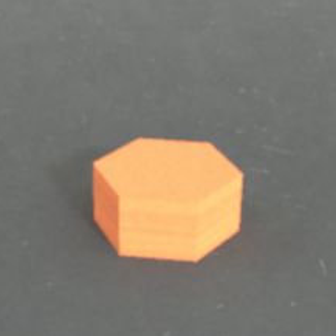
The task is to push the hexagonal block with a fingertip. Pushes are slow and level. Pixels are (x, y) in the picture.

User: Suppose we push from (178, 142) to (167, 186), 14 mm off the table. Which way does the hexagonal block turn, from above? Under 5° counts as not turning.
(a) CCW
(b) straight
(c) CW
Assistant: b
